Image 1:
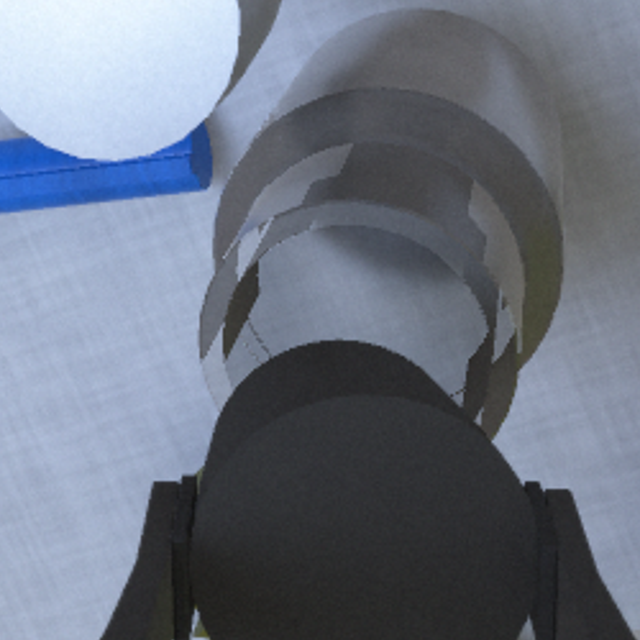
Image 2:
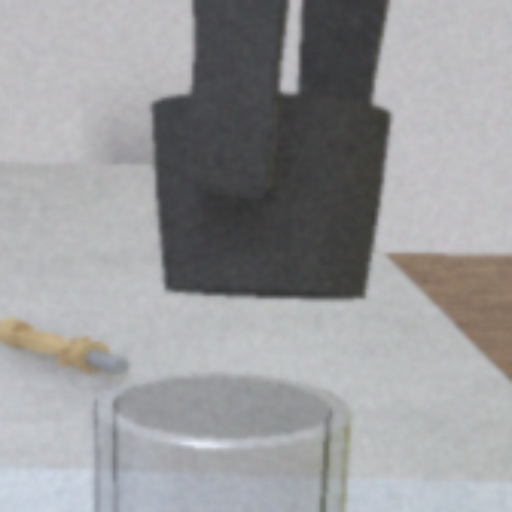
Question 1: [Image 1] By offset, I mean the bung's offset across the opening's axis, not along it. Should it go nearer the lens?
Yes

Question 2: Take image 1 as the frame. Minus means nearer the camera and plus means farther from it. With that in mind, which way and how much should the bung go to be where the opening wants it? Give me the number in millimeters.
-6.2 mm

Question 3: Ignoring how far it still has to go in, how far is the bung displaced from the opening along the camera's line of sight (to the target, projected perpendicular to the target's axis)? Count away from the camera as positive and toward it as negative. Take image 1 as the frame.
+6.2 mm

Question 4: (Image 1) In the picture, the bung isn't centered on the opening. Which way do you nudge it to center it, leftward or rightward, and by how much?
Leftward, 1.8 mm

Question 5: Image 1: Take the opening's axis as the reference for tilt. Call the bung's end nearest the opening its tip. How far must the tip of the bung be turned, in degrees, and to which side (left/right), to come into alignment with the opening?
12 degrees, right

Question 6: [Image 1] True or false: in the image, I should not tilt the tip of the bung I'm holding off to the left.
True

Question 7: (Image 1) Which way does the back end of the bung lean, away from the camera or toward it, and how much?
Toward the camera, 9 degrees.

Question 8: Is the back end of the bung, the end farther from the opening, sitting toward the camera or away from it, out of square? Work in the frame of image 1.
Toward the camera
